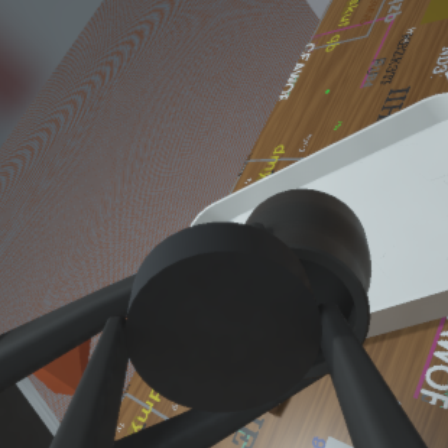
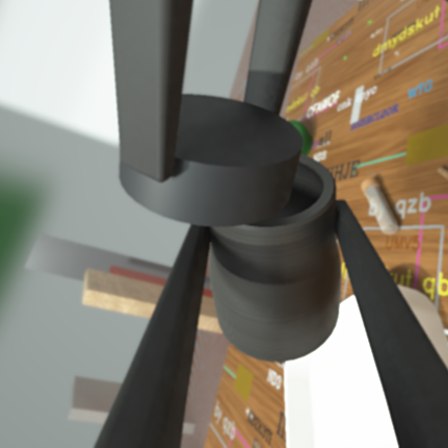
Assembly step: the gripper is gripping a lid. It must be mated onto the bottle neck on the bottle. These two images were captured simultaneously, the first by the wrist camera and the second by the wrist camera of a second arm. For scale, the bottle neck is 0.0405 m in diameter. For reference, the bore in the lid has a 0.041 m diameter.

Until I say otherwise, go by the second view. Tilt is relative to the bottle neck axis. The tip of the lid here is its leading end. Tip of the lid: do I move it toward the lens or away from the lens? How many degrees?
Away from the lens, 5°
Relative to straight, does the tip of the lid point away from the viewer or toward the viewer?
toward
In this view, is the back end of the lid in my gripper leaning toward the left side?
No
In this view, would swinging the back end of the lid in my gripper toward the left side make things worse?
No
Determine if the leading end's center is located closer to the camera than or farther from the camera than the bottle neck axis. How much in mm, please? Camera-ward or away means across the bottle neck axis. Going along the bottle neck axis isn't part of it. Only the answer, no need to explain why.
9.2 mm closer
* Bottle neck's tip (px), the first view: (293,315)
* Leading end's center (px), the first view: (220,301)
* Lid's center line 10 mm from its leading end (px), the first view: (222,325)
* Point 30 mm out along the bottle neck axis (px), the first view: (284,375)
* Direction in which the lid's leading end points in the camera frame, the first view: [-0.01, -0.43, 0.90]
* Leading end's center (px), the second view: (208,175)
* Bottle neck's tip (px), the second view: (269,183)
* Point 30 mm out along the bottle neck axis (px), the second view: (263,92)
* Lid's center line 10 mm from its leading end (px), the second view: (213,141)
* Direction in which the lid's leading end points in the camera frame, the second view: [-0.18, 0.90, 0.39]
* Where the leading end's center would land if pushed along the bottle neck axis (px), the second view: (213,209)
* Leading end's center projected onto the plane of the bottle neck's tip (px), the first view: (228,283)
